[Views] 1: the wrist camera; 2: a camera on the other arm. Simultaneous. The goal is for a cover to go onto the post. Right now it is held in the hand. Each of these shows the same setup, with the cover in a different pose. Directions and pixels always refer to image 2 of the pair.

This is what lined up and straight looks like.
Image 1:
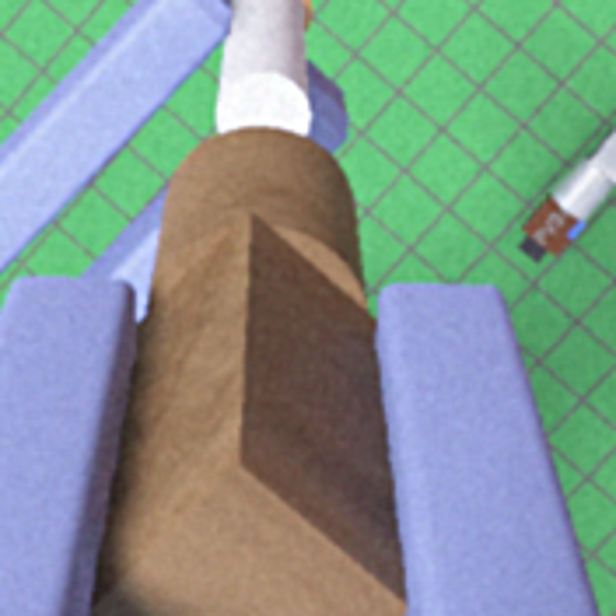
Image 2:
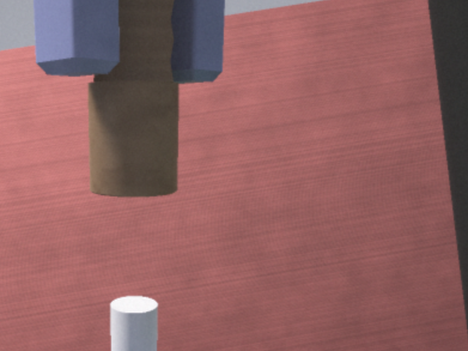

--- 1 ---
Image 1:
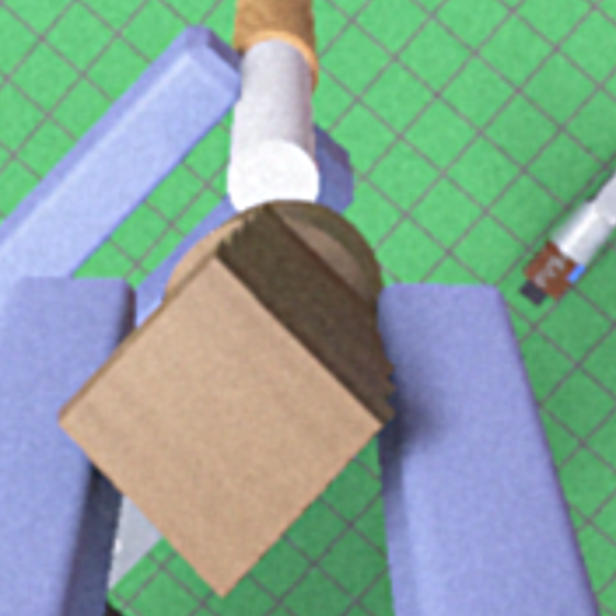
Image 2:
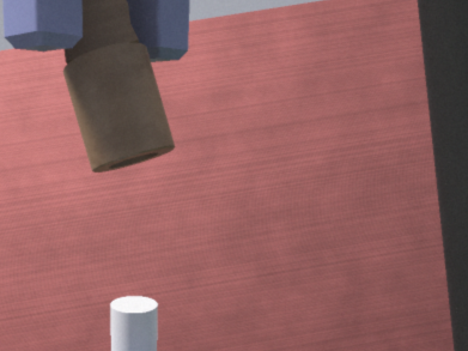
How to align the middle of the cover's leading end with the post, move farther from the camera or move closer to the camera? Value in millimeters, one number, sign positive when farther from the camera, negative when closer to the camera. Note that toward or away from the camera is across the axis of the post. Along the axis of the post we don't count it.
-2

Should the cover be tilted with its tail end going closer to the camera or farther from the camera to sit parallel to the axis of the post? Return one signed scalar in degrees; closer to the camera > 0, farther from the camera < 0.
10.8

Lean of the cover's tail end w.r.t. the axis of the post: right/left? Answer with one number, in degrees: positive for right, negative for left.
-16.2

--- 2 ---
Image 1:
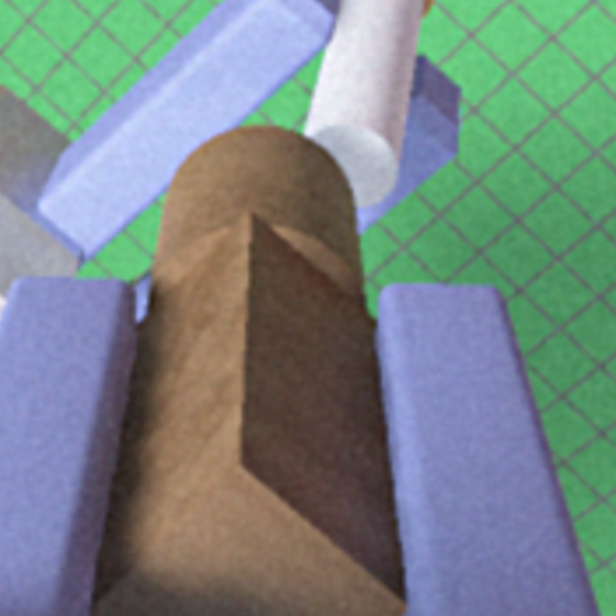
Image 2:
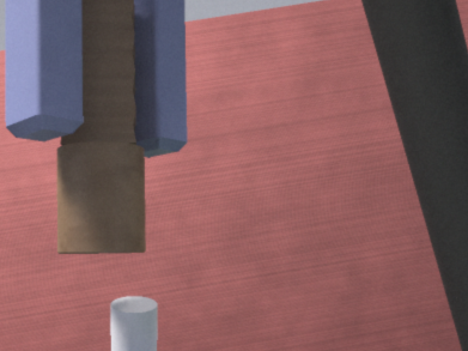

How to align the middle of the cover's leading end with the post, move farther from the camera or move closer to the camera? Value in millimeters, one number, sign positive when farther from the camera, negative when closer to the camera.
3

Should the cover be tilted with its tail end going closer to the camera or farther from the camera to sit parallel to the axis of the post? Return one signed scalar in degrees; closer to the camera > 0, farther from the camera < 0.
14.4

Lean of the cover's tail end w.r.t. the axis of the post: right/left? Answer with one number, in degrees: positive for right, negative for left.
-0.2

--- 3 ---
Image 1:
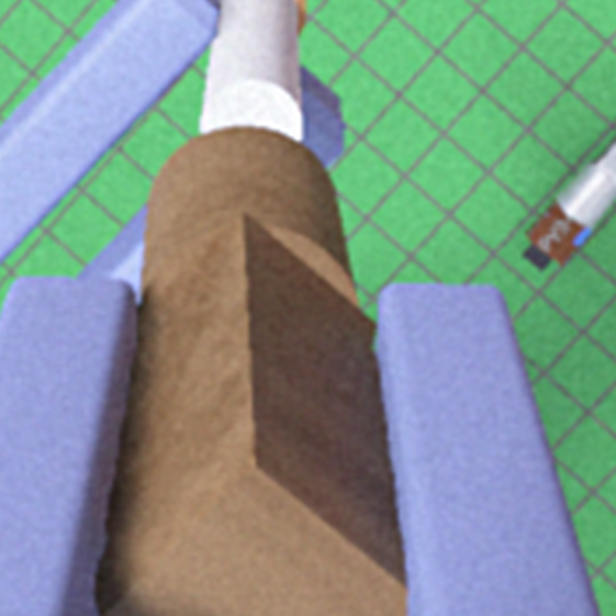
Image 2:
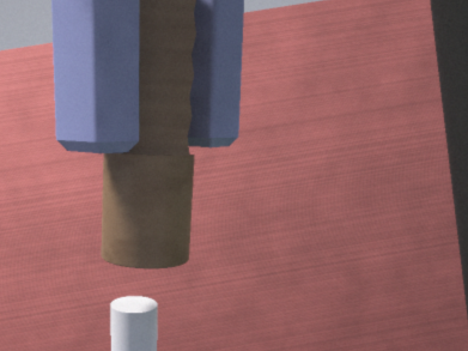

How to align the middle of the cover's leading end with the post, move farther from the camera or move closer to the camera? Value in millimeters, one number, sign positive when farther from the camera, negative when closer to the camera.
3

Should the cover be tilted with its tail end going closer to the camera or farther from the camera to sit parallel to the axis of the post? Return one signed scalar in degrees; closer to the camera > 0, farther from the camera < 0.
1.8

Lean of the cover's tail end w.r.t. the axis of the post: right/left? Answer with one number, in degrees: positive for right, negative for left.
2.0
